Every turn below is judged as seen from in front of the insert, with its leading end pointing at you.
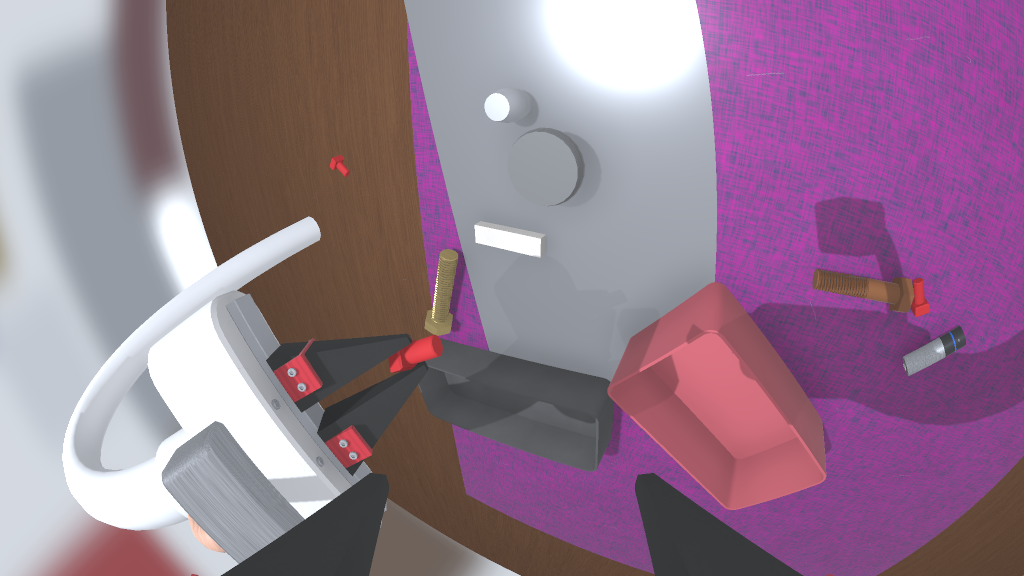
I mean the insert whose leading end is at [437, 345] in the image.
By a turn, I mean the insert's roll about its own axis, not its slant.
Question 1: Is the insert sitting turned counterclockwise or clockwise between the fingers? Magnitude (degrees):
32 deg clockwise
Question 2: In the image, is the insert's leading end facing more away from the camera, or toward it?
Toward
